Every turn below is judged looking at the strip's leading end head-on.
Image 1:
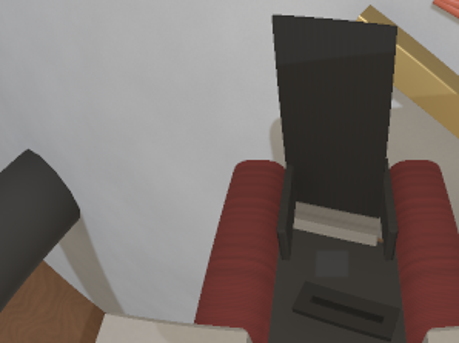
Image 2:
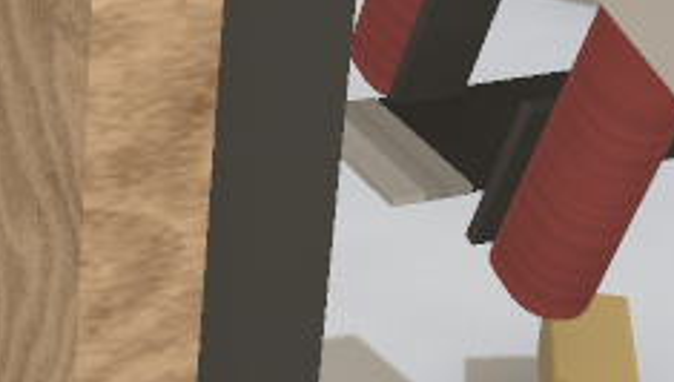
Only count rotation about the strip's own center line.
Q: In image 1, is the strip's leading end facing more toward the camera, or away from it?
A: away

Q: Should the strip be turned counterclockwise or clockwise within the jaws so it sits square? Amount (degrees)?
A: 16 degrees clockwise

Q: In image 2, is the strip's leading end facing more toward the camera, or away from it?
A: toward

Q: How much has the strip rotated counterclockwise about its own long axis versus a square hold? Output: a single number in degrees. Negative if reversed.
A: 16
